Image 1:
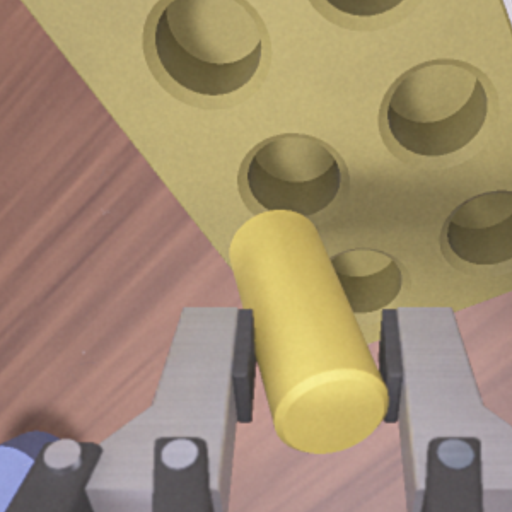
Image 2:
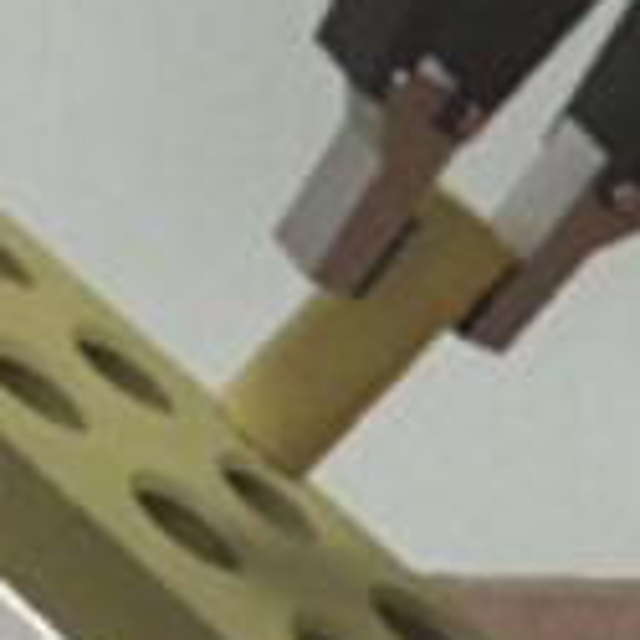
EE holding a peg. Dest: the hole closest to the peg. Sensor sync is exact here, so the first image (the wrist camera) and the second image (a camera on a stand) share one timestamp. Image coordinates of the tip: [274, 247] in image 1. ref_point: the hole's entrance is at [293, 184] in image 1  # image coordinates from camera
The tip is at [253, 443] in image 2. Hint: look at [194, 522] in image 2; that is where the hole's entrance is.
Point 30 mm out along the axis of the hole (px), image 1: [290, 275]
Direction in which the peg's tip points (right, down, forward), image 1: [-0.24, -0.63, 0.74]
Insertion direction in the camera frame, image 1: [0.00, -0.69, 0.73]
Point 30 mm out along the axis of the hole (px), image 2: [309, 364]
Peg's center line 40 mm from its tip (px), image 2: [444, 242]
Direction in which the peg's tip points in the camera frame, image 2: [-0.69, 0.72, 0.08]
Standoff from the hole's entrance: 17 mm
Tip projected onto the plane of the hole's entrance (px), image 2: [188, 532]
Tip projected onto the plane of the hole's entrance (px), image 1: [277, 198]
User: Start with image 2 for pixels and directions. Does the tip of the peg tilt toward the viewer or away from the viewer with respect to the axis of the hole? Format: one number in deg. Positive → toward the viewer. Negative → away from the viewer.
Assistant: 12
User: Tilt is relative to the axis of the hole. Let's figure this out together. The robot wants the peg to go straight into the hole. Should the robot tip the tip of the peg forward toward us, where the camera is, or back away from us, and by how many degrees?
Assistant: Back away from us, 12 degrees.
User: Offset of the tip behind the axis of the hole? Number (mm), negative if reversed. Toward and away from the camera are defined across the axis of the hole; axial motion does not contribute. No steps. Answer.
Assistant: -5
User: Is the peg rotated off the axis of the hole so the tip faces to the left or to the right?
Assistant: Left
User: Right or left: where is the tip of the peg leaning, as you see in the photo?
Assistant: left
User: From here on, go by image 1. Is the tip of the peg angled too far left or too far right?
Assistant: Too far left
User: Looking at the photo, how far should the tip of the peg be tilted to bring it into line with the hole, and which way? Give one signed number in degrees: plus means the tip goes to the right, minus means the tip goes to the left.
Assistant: 13°
